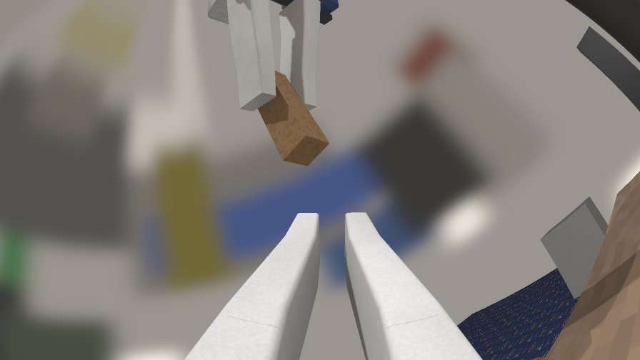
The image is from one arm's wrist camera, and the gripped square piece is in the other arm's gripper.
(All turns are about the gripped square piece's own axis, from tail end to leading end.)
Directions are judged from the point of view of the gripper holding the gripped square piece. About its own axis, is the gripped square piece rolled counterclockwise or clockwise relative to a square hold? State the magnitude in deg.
counterclockwise, 8 deg
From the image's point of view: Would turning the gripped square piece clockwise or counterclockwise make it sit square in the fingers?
counterclockwise
